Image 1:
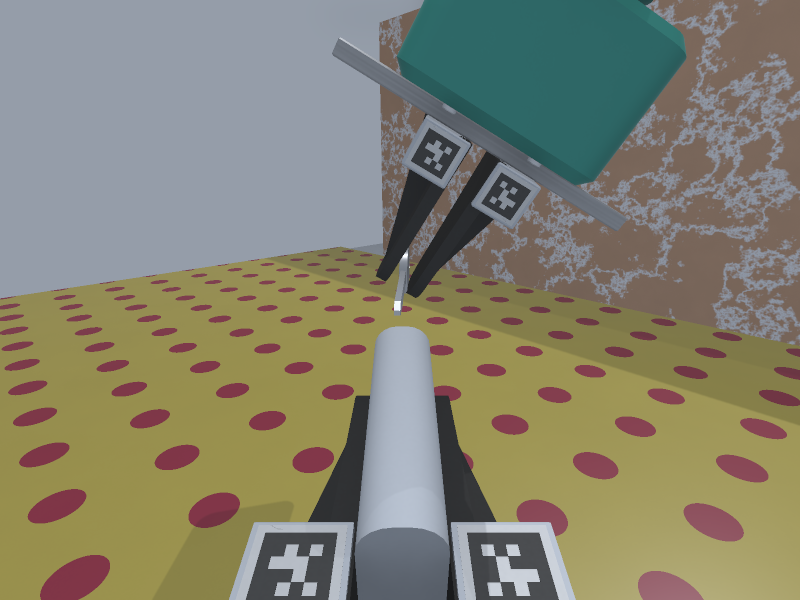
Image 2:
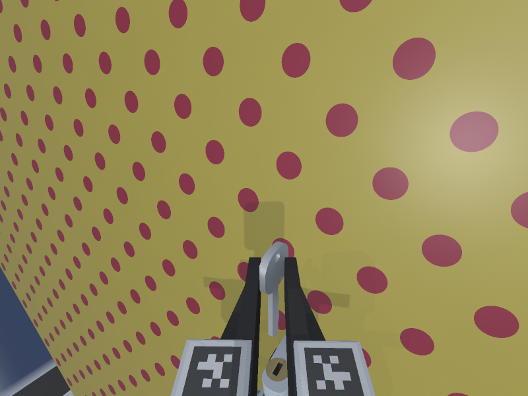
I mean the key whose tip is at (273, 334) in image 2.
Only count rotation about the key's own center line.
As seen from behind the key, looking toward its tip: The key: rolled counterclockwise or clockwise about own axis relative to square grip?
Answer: clockwise
